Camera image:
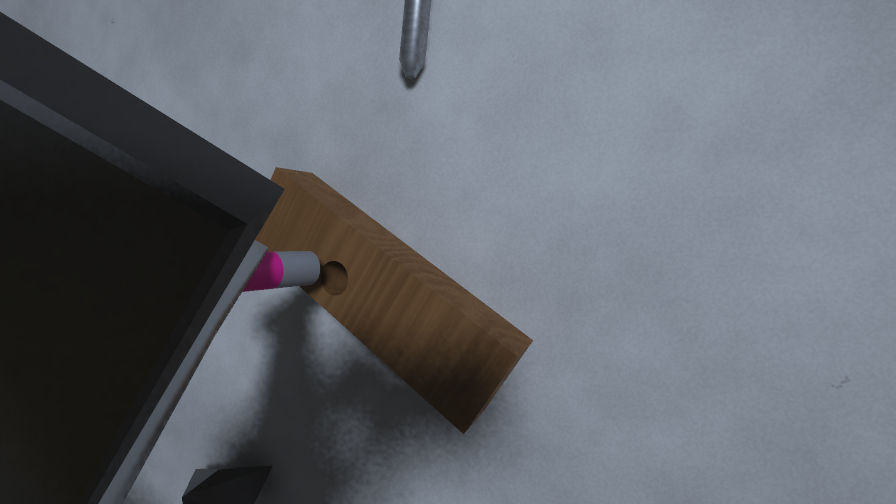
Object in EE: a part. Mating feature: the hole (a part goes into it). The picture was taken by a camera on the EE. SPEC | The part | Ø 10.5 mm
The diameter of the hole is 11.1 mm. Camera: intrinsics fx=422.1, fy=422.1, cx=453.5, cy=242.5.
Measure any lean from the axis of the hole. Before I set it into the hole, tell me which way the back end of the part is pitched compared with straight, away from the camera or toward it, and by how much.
Away from the camera by 6.7°

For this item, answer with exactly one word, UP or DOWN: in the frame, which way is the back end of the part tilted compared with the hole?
UP

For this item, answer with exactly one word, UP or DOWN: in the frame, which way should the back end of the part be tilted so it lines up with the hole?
DOWN

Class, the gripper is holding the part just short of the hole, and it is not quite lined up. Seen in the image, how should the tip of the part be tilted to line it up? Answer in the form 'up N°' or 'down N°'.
up 3.2°

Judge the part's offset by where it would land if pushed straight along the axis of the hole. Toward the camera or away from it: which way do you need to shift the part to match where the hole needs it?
Toward

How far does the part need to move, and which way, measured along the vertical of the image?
4 mm toward the bottom

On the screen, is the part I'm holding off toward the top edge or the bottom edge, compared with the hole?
top

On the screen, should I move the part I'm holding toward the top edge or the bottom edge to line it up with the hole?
bottom
